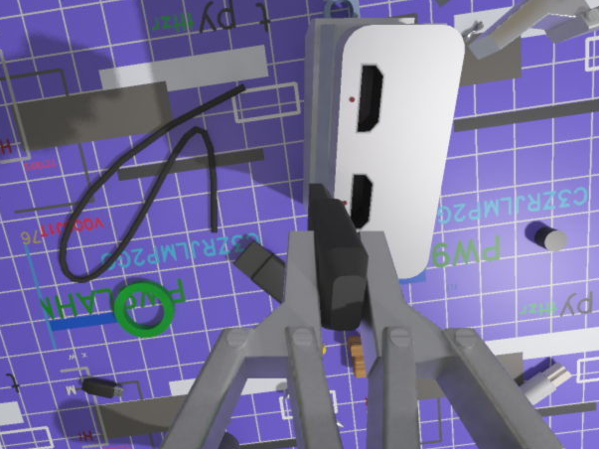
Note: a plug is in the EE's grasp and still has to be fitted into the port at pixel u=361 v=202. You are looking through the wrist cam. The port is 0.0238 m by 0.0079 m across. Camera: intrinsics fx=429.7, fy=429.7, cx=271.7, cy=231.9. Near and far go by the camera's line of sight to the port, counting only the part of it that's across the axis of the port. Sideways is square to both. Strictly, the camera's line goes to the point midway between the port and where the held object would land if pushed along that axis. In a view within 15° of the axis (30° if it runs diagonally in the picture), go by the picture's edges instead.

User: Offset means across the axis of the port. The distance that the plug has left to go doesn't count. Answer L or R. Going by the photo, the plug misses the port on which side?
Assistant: L

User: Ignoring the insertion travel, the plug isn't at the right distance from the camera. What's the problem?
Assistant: It's too close to the camera.

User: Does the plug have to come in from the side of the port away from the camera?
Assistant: No

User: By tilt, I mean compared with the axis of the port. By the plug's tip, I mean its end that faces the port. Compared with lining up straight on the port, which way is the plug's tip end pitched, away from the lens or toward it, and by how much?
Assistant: Toward the lens, 2°

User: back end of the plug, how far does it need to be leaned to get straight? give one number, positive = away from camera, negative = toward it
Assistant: -2°

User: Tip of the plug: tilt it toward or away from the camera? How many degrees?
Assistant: Away, 2°
